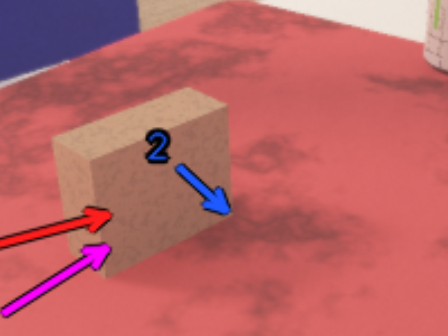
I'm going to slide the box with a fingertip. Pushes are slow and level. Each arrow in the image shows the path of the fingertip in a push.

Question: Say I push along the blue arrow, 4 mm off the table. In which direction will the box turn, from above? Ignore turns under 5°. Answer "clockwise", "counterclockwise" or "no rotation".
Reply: clockwise
